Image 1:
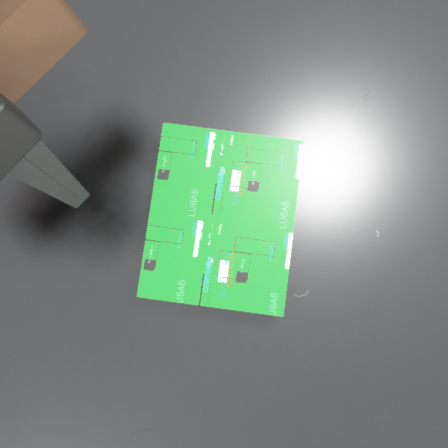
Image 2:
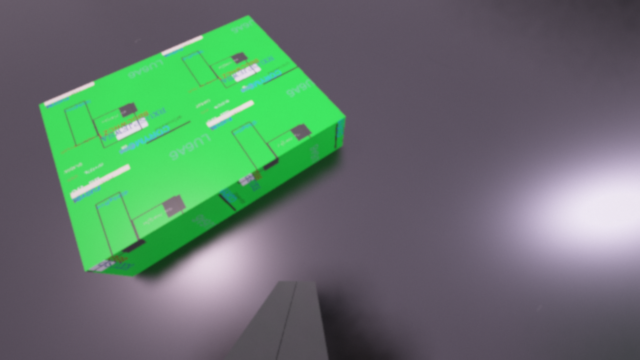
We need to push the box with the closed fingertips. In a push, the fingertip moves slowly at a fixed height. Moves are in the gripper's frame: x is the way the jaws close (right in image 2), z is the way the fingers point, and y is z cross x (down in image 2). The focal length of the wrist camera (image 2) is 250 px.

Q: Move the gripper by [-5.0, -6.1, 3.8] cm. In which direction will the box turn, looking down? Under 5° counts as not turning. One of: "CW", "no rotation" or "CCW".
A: no rotation

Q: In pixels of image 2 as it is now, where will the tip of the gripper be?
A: [199, 122]

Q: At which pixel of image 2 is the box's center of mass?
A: [199, 126]

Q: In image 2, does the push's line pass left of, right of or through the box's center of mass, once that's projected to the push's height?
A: Through it

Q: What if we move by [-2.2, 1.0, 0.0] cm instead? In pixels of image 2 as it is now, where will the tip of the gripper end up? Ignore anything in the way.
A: [235, 313]
